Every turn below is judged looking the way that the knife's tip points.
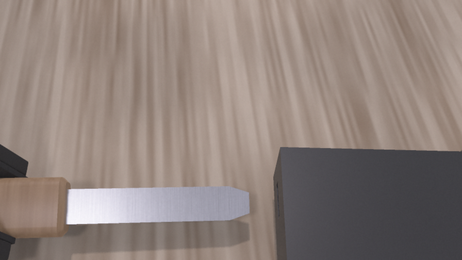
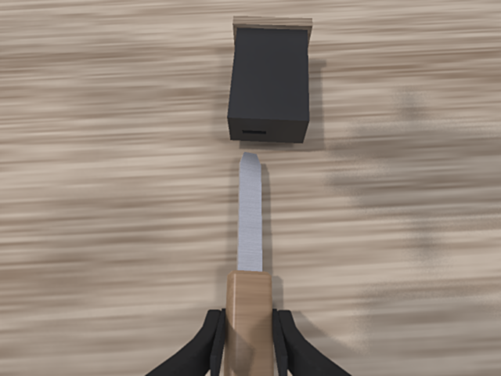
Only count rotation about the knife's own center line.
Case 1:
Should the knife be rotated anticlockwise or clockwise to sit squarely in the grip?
anticlockwise
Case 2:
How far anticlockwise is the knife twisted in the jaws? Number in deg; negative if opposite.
-20
